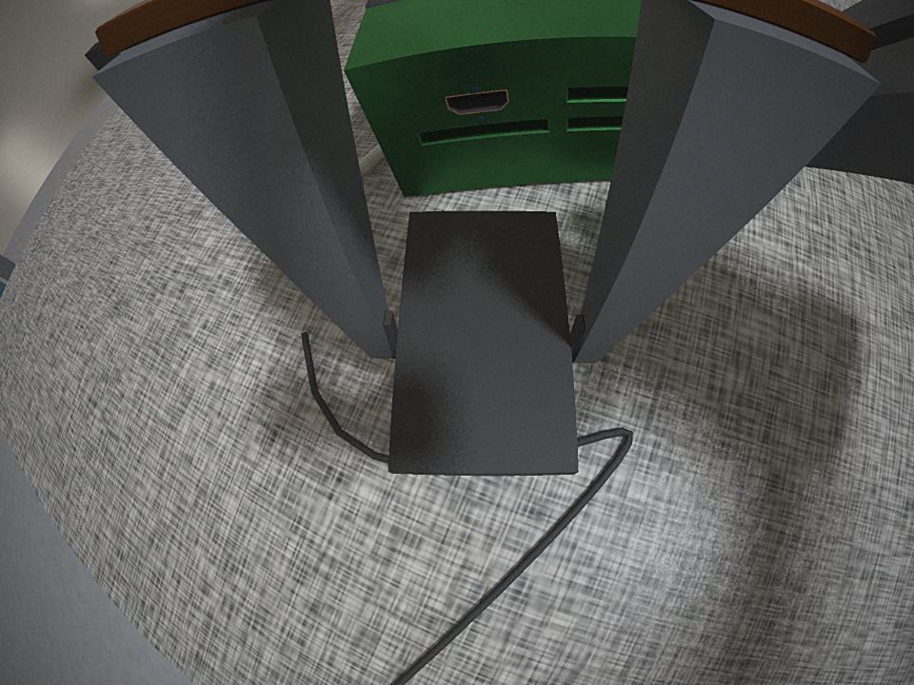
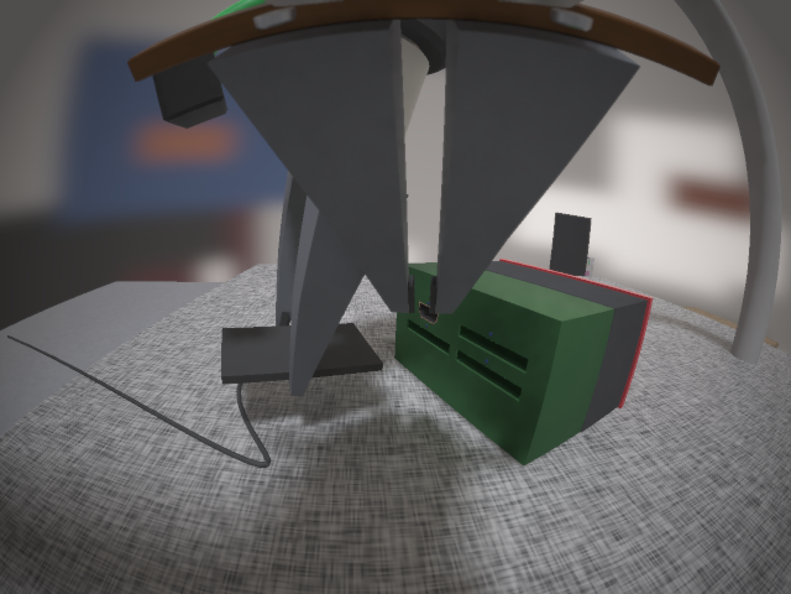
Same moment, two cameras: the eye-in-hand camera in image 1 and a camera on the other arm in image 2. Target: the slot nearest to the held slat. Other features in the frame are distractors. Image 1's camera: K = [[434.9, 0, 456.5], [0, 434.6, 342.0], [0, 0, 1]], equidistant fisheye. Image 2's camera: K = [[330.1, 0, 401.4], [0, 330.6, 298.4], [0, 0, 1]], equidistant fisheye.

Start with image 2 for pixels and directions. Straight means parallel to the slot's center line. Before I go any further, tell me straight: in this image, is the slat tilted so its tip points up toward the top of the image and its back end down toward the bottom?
No
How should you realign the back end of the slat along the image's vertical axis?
Tilt it down
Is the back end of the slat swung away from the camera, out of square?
No
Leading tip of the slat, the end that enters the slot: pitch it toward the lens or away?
Toward the lens
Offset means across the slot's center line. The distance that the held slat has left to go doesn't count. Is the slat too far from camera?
Yes
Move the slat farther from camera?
No
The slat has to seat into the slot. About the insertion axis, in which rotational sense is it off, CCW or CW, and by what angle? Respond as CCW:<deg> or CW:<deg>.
CW:8
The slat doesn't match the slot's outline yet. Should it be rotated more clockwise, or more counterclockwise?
It should be rotated more counterclockwise.
